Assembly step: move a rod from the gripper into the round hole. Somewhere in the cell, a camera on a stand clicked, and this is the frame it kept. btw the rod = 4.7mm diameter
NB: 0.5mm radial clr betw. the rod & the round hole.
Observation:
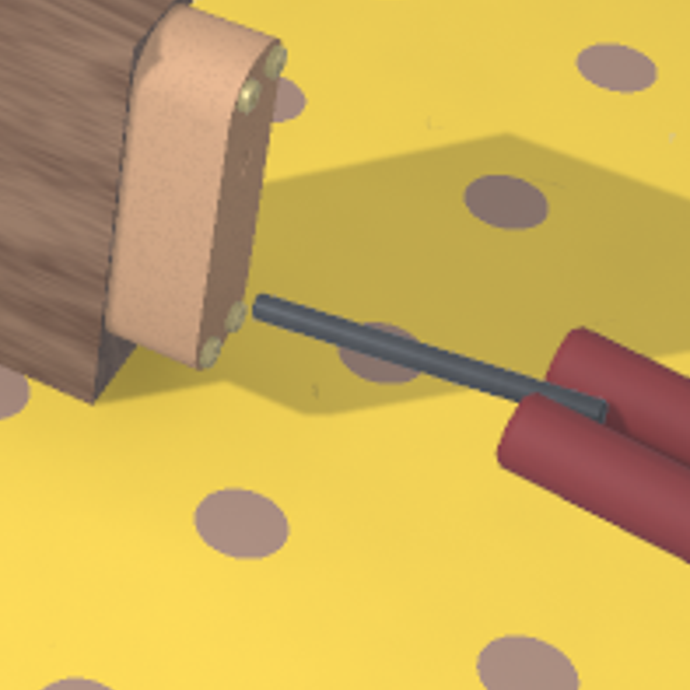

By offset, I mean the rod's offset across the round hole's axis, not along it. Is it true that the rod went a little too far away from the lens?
No

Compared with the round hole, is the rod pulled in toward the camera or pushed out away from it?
Pulled in

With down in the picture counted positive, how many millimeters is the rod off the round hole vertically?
21.2 mm

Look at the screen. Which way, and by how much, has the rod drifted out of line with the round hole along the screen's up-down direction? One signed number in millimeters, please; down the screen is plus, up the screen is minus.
+21.2 mm

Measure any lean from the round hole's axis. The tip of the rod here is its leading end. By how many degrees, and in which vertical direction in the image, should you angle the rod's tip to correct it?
5° up

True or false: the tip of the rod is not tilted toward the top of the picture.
True
